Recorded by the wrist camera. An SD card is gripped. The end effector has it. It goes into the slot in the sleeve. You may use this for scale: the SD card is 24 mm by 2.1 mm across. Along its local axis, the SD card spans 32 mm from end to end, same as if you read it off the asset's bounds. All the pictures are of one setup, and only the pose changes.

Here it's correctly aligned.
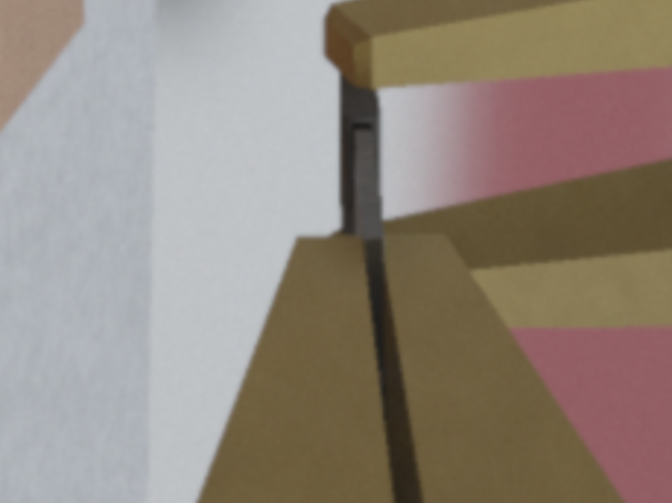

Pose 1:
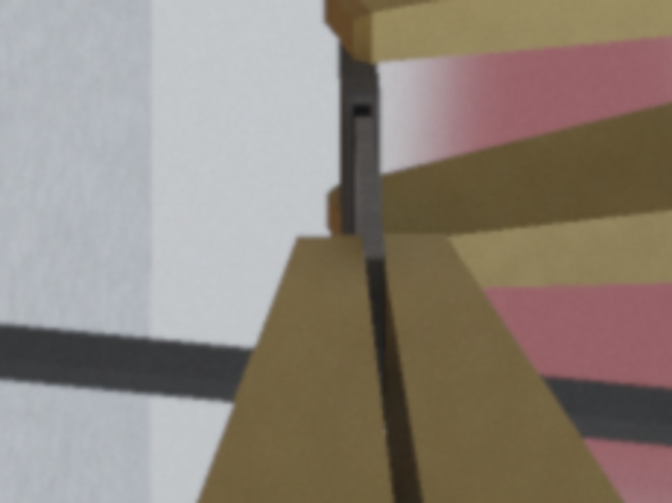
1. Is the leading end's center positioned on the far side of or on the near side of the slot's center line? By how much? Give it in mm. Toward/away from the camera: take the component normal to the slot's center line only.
0 mm

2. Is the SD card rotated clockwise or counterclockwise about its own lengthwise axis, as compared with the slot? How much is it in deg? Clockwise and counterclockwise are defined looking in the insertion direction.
0°

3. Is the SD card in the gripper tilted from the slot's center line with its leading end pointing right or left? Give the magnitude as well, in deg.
0°

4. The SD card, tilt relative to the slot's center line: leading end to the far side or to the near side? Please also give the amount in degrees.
0°
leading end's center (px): [363, 203]
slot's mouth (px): [362, 190]
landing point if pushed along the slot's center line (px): [362, 190]

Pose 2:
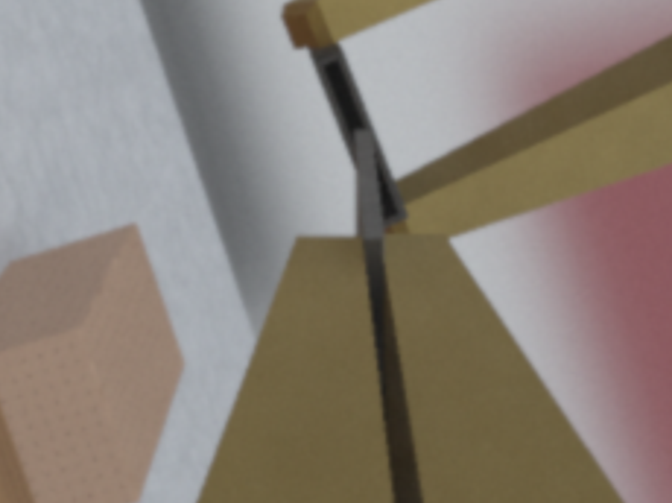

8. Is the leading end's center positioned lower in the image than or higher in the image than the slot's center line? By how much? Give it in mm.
lower, 5 mm

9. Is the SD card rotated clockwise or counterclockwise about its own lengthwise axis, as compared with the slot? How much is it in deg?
clockwise, 20°

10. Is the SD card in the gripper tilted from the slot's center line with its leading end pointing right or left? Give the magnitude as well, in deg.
right, 2°

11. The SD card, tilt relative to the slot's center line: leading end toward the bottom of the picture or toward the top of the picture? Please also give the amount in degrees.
up, 11°
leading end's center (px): [363, 220]
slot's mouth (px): [360, 139]
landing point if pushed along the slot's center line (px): [346, 174]

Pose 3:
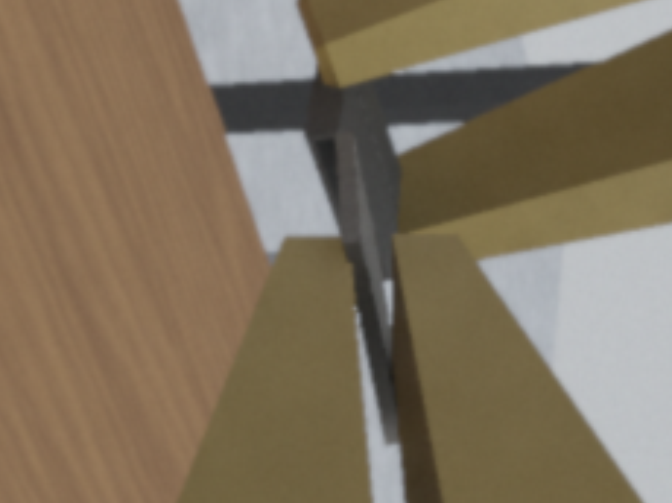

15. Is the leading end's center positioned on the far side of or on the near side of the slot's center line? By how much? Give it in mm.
near side, 6 mm

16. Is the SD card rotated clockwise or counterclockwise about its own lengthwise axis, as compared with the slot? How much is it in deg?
clockwise, 4°

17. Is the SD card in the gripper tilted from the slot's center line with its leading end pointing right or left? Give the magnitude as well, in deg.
left, 5°

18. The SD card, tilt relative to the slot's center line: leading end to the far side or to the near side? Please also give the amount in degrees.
far side, 19°
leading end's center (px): [362, 220]
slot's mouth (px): [349, 211]
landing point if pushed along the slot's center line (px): [367, 176]

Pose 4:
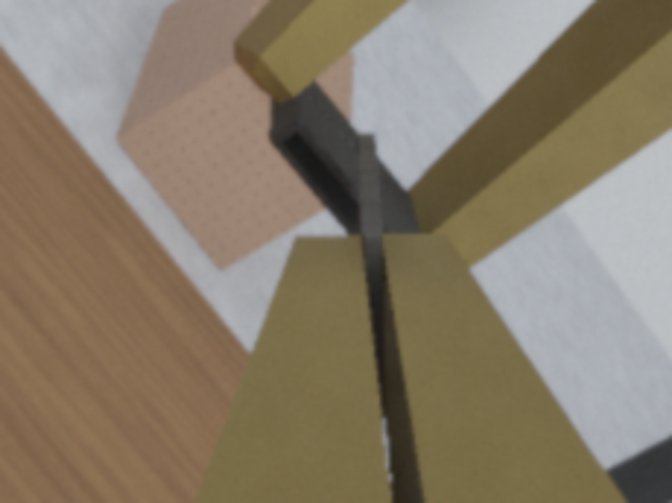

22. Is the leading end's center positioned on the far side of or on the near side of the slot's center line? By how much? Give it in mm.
far side, 1 mm

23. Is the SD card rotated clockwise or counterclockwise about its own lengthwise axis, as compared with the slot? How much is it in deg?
clockwise, 37°

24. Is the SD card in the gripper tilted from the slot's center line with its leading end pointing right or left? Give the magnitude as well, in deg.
right, 1°

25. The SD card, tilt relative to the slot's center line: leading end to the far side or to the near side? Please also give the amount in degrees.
far side, 2°
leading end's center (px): [367, 224]
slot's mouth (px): [348, 207]
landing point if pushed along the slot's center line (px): [366, 214]

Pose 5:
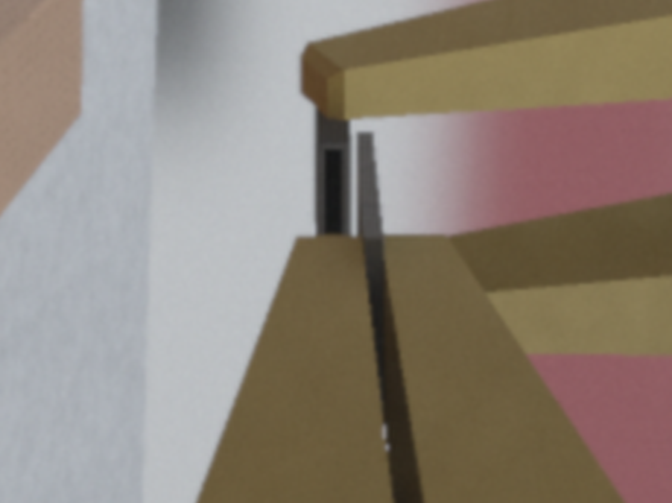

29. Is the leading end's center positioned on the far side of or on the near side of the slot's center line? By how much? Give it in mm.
near side, 6 mm

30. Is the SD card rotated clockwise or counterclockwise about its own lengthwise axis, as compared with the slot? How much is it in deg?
0°

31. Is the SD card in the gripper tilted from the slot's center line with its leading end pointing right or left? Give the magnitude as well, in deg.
right, 1°

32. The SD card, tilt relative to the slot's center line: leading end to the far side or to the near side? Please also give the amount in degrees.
near side, 3°
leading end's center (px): [365, 222]
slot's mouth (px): [334, 237]
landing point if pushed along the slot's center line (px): [361, 192]

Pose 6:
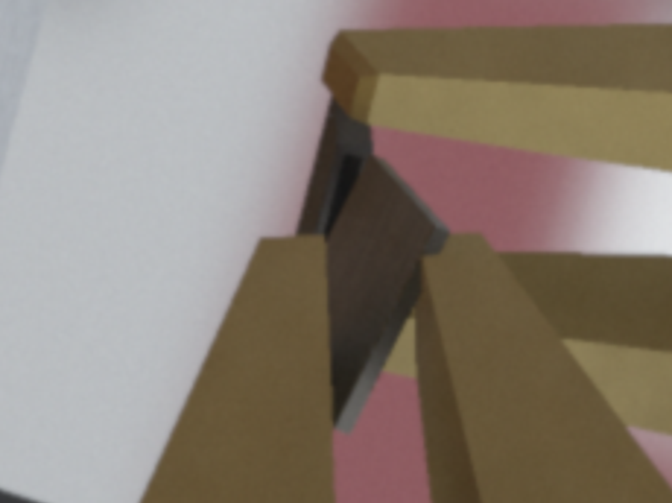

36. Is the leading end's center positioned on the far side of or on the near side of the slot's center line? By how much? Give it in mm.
near side, 2 mm

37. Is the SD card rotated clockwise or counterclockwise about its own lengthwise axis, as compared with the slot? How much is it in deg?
clockwise, 14°

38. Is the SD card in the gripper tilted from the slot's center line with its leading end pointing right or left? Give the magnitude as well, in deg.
left, 10°

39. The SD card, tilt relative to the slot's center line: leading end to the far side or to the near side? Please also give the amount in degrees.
far side, 7°
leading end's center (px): [334, 241]
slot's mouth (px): [331, 242]
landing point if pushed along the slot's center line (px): [334, 228]

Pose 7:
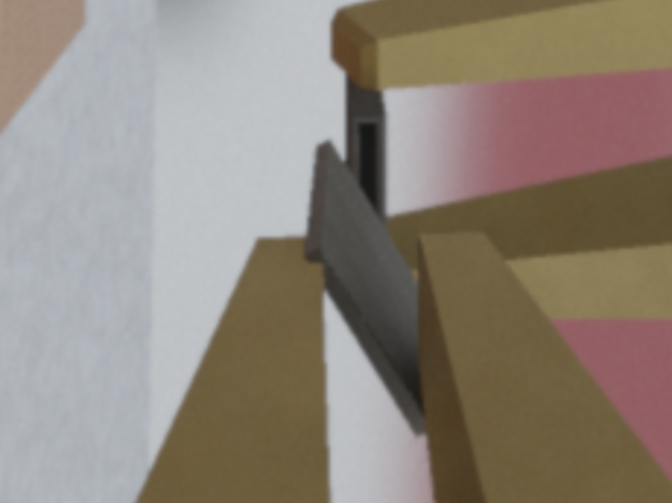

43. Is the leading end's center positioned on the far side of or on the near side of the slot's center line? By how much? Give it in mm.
near side, 3 mm

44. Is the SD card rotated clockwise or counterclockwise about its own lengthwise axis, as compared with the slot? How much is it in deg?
counterclockwise, 29°

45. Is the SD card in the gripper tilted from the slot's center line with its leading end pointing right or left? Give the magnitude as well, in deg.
right, 3°
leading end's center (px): [370, 220]
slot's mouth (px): [368, 209]
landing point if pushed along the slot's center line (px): [367, 188]
